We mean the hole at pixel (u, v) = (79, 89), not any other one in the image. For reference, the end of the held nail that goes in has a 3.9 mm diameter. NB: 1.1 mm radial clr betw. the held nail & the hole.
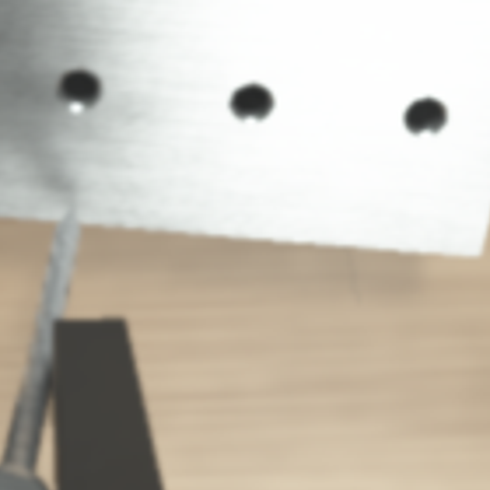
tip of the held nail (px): x=73, y=208
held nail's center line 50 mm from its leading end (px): x=14, y=484
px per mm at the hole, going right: 6.5
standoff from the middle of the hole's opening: 1.2 mm
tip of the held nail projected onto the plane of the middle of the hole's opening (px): x=73, y=203
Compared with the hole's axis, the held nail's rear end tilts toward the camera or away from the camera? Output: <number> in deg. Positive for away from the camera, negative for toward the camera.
-0.2
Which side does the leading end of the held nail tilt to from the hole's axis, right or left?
right
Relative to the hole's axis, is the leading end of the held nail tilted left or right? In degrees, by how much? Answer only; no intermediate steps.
right, 5.9 degrees
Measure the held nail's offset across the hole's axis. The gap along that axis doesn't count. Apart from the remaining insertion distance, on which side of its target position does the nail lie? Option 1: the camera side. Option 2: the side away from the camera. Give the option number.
2
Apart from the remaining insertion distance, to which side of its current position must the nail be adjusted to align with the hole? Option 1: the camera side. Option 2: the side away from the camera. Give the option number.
1
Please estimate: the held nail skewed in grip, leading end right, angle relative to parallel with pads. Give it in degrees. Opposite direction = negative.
10.1
